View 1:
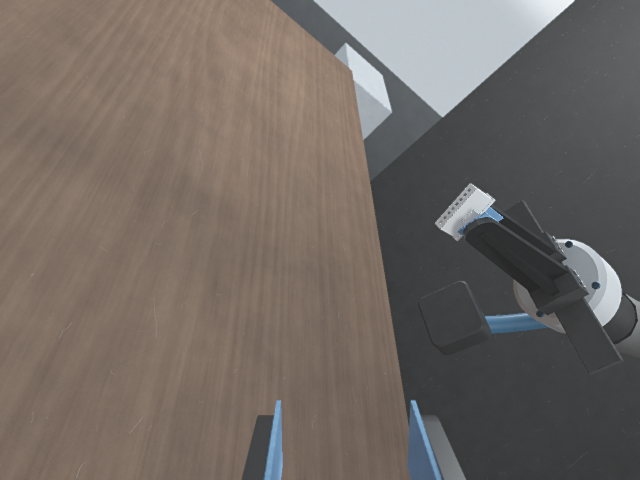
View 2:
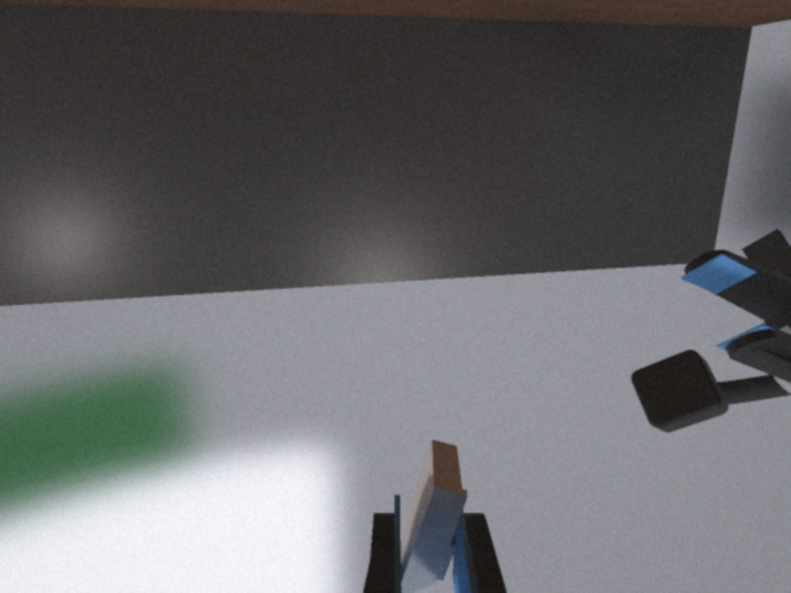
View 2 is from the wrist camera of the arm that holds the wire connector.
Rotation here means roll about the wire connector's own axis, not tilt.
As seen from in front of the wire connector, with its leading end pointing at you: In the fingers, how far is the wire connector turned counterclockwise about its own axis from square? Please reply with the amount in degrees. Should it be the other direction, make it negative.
16
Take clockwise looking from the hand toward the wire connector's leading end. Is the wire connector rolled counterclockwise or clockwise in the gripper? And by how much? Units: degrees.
16° clockwise
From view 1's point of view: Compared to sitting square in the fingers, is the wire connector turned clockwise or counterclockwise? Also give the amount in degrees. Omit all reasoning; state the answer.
16° counterclockwise
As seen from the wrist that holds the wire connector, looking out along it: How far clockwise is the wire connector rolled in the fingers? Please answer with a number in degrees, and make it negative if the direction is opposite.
16
